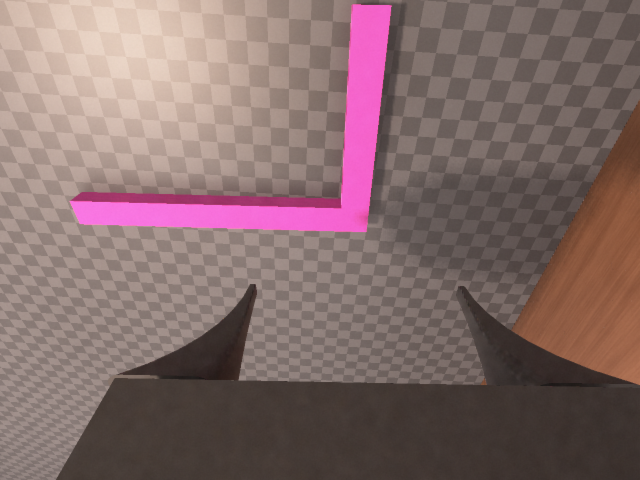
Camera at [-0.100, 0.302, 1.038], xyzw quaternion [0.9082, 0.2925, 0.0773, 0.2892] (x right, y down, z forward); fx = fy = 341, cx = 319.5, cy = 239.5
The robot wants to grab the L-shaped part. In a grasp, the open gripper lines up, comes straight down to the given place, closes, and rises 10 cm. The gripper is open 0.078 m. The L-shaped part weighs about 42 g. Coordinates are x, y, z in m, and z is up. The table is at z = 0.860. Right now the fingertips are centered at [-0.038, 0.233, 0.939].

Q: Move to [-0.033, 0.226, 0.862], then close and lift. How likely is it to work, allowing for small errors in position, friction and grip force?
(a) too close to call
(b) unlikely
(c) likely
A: b
